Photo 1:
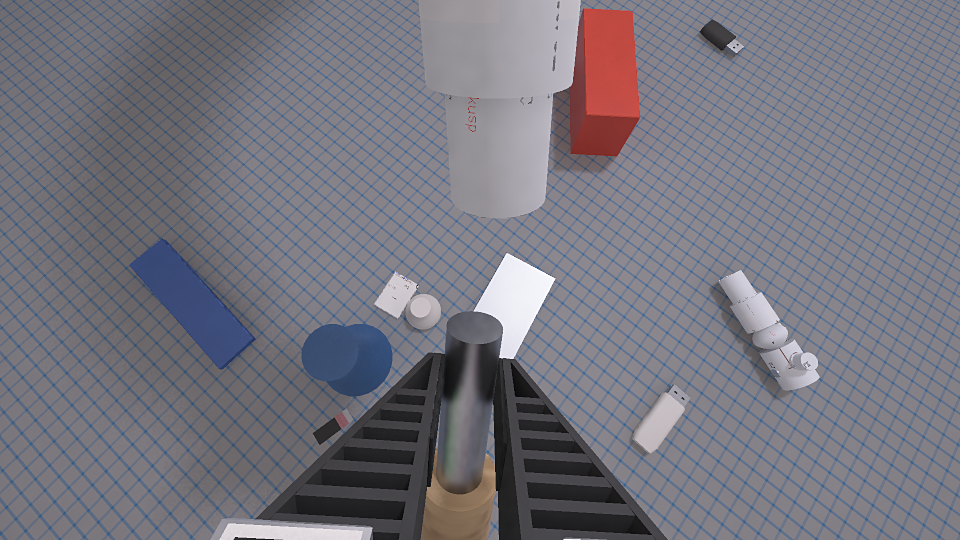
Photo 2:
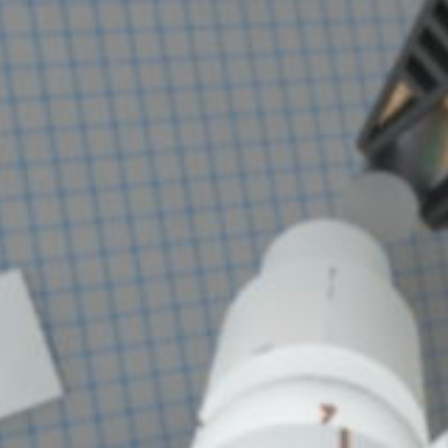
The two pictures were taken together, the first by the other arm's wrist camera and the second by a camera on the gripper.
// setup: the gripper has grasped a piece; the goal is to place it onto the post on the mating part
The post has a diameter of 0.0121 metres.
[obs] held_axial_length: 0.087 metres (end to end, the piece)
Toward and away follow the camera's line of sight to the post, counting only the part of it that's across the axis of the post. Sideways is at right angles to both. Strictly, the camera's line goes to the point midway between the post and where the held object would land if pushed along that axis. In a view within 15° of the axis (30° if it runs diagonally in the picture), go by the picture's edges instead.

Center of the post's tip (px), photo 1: [475, 326]
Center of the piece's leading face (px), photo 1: [498, 196]
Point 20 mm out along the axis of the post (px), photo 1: [484, 240]
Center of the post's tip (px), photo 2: [380, 209]
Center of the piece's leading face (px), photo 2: [325, 280]
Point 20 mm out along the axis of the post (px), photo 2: [354, 259]
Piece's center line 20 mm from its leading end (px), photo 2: [320, 347]
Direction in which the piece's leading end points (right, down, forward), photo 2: [-0.01, -0.39, 0.92]
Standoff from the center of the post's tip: 28 mm
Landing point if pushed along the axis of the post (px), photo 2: [366, 205]
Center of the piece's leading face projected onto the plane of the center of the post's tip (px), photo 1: [483, 323]
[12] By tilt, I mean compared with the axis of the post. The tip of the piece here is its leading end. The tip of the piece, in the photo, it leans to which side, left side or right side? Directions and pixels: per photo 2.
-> left
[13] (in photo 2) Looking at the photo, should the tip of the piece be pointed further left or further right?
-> It should be pointed further right.
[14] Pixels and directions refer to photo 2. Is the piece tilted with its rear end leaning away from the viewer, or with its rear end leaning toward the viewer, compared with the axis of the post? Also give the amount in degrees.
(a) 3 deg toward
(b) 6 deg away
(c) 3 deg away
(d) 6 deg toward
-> d
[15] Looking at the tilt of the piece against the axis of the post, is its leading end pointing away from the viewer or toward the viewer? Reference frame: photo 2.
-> Away
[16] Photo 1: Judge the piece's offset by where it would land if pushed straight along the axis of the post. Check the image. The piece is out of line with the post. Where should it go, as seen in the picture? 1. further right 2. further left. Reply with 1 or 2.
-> 2
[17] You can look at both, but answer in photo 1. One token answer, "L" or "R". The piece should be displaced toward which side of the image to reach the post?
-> L
